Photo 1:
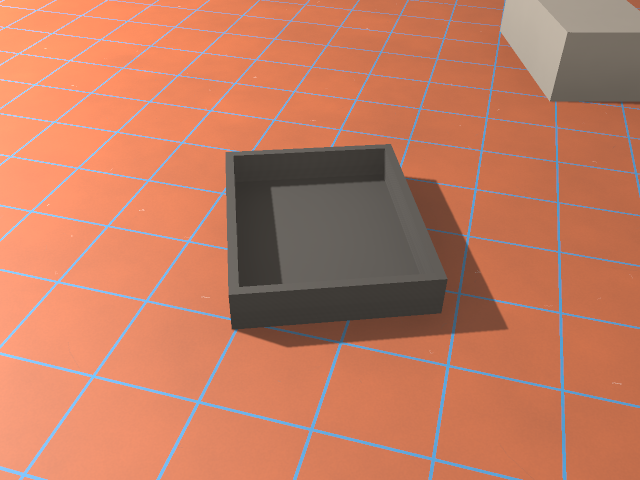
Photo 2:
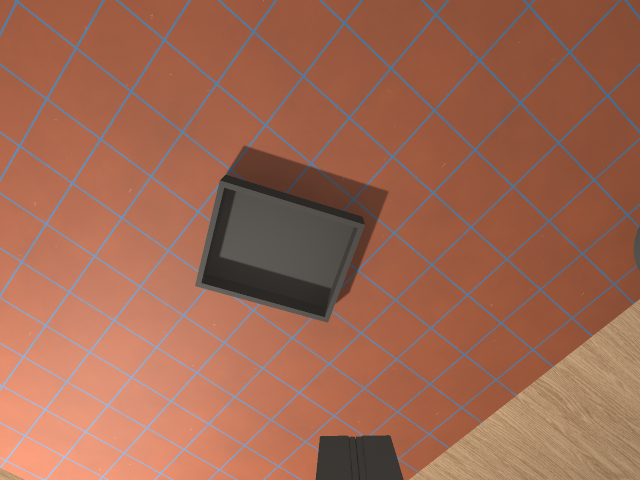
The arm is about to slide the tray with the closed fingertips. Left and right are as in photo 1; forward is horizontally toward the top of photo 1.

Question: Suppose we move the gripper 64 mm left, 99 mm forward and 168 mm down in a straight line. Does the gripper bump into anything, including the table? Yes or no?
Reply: No
